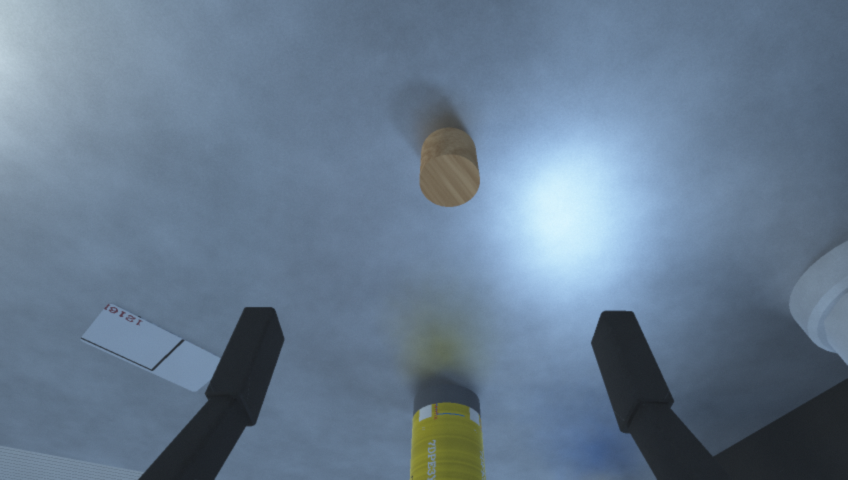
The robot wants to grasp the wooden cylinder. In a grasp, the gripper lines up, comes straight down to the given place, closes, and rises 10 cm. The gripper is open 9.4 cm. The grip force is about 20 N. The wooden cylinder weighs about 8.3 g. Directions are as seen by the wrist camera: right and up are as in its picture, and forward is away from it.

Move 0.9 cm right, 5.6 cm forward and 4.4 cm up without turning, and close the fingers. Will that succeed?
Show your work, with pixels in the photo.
Open fingertips: [343, 196] and [565, 197]
Their height above the table: 3.1 cm
Way in: clear.
Between the pads: nothing. They close 0.5 cm short of it.
Answer: No.

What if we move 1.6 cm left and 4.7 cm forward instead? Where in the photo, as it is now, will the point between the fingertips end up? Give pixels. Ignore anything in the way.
[392, 303]

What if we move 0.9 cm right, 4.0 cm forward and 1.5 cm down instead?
[456, 342]

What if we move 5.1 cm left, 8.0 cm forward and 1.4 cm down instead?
[325, 322]

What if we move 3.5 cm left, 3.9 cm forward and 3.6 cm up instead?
[343, 212]
